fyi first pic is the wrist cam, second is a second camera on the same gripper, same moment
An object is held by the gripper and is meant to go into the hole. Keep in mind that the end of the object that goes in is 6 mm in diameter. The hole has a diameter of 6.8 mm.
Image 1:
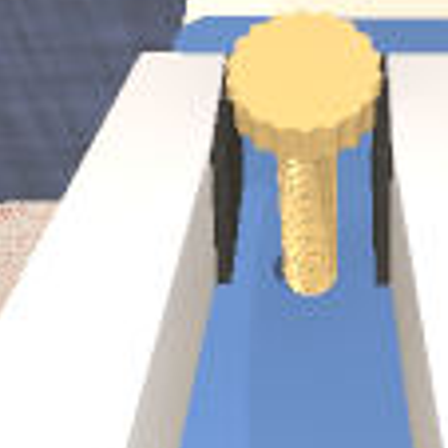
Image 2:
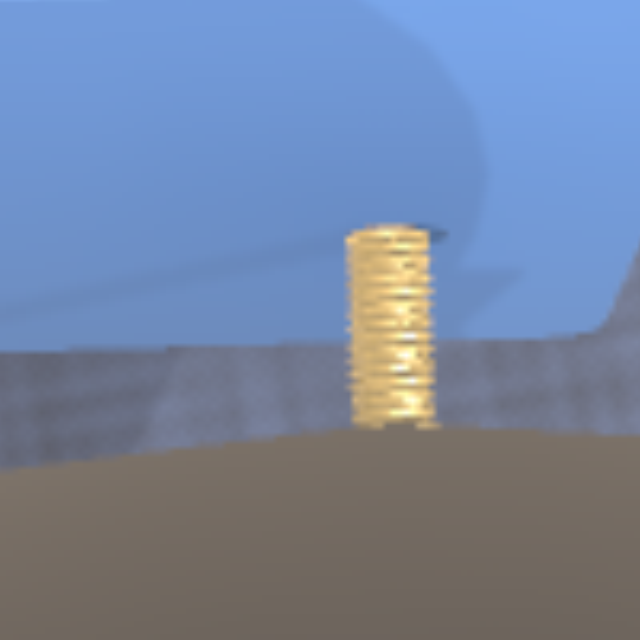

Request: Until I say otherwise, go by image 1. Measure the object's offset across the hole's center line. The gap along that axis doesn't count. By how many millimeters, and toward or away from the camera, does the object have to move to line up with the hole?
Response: 1 mm away from the camera.
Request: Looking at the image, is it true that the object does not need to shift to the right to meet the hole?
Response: Yes
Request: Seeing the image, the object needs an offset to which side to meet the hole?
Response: The left
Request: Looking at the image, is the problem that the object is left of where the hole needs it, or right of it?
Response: It's right of it.
